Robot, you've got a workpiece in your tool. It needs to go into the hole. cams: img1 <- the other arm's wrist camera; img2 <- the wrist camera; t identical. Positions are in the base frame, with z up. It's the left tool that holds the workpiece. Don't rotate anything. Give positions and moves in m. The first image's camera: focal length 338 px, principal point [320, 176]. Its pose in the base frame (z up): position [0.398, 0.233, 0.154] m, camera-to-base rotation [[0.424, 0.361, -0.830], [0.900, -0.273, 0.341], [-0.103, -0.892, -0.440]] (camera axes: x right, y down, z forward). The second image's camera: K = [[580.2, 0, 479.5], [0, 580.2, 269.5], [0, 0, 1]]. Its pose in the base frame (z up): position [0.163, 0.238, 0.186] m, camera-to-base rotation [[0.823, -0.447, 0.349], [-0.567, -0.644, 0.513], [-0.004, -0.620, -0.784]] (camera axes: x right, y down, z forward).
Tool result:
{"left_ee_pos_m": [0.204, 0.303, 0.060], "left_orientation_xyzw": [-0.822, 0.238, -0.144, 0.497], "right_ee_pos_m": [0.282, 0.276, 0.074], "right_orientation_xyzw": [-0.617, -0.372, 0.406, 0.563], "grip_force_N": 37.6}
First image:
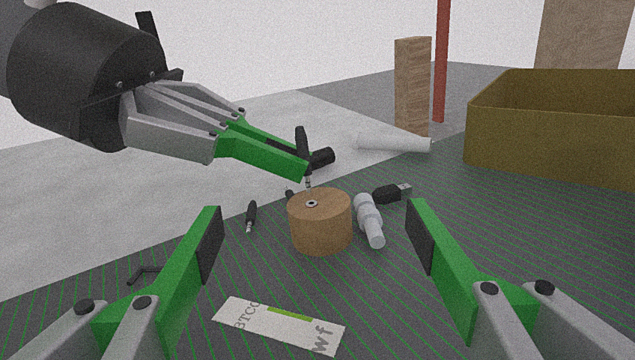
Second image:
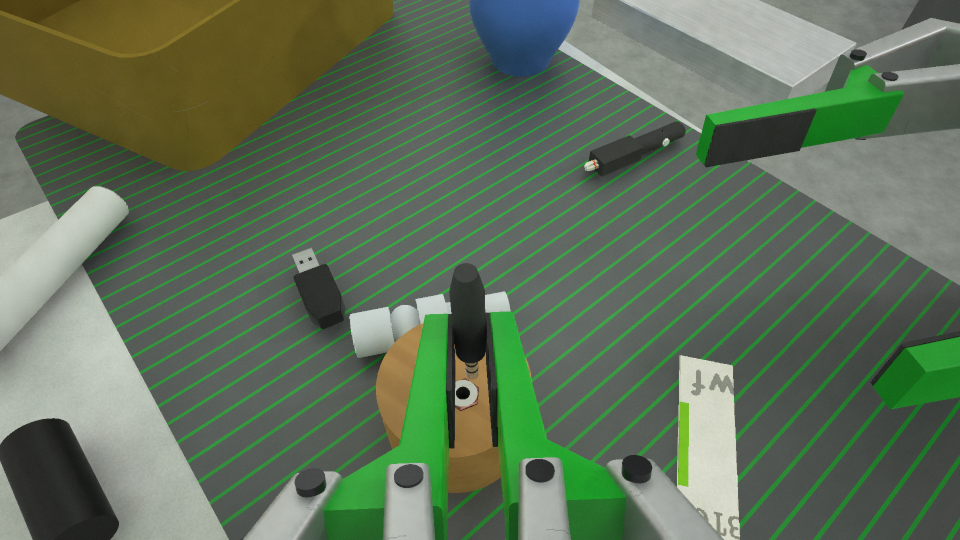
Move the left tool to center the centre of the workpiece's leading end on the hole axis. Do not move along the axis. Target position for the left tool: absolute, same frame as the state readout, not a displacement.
[0.201, 0.304, 0.060]
